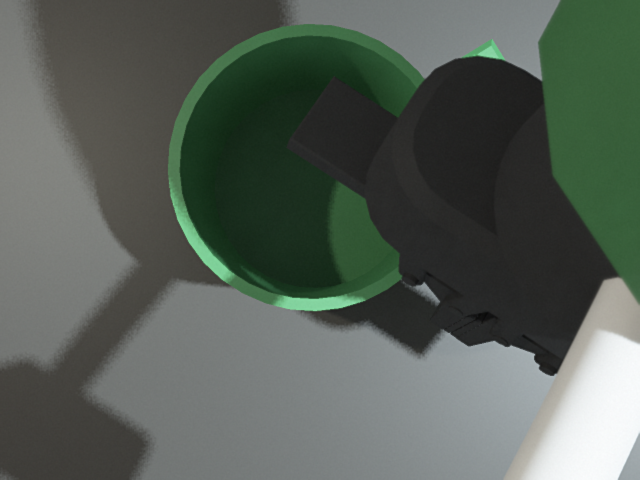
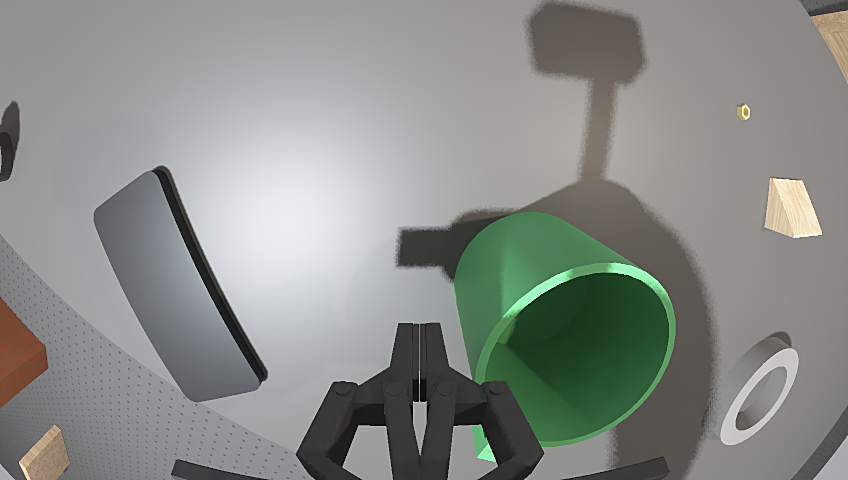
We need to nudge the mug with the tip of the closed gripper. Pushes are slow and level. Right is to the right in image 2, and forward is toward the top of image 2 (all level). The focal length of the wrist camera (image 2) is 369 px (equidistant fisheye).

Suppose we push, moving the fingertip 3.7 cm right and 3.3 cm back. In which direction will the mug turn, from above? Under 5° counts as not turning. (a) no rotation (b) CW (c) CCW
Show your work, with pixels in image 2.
The push goes from [419, 336] to [509, 401].
In image 2, it goes mostly right.
The center of mass is at [539, 321]. Projected to the push's height, it's at [568, 368].
The push's line passes below the center of mass.
Pushing right, below the center of mass, turns it counterclockwise.
Answer: c
